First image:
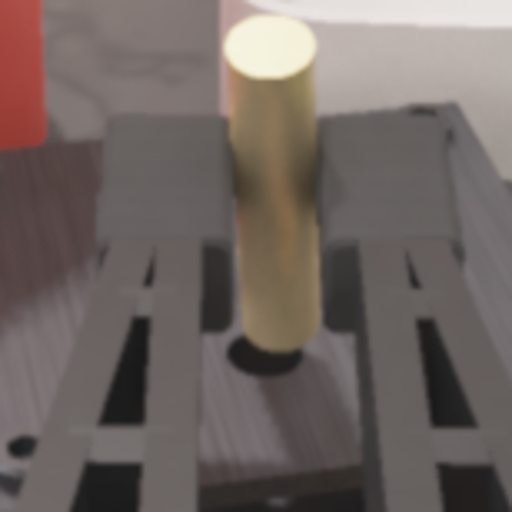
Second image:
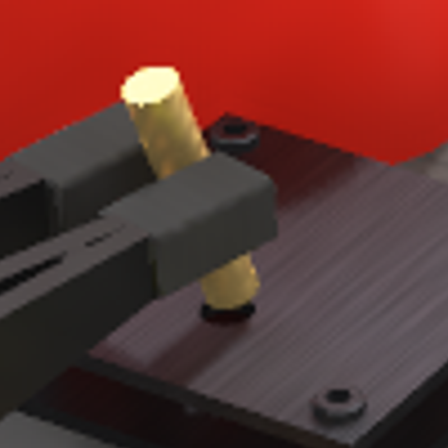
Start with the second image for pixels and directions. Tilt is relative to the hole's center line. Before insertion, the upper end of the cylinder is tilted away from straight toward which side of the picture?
Left
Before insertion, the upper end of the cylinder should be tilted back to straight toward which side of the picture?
Right
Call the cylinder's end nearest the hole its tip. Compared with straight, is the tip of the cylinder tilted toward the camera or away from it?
The tip is tilted 7° away from the camera.
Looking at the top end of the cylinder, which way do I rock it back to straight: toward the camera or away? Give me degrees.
Away from the camera, 7°
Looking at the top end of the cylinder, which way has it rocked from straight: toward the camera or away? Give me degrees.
Toward the camera, 7°
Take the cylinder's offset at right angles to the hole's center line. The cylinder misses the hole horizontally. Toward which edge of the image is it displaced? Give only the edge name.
right
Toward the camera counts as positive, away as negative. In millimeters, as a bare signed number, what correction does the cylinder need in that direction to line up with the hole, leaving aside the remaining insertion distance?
-1.1
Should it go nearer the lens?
No
